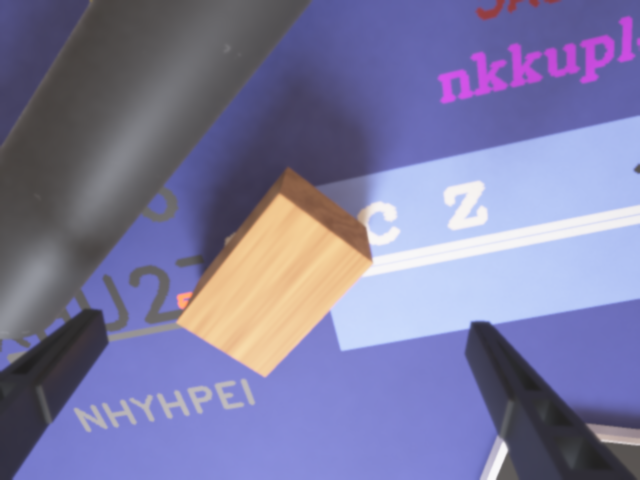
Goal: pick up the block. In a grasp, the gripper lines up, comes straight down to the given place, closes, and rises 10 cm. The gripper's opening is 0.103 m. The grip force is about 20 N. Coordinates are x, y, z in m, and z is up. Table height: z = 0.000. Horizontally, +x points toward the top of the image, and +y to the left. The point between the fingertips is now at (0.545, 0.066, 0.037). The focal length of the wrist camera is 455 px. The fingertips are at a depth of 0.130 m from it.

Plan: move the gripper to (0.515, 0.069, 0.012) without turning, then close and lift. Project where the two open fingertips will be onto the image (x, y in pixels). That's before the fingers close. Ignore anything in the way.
(143, 353) and (427, 362)

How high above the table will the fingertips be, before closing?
0.012 m

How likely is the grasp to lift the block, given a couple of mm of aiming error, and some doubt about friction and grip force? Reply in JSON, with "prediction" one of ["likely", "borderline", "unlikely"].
{"prediction": "unlikely"}
